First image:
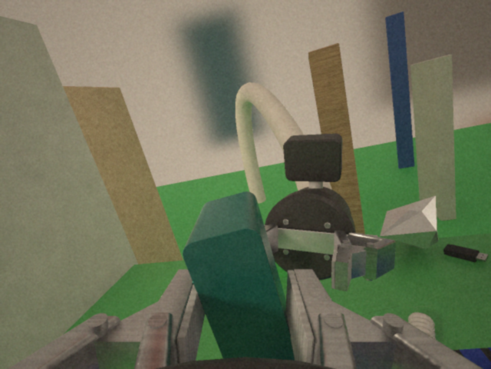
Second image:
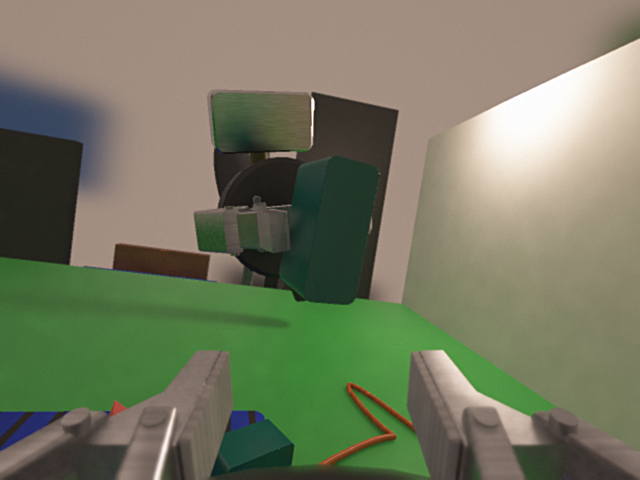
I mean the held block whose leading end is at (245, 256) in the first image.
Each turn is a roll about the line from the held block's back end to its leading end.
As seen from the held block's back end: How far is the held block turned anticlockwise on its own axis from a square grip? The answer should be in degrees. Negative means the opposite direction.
+16
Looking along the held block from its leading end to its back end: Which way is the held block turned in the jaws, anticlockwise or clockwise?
Clockwise
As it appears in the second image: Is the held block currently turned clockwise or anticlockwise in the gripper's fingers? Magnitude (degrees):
16 deg clockwise
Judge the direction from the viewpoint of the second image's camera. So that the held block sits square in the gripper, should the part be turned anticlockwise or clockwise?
Anticlockwise
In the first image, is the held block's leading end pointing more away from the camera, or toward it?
Away
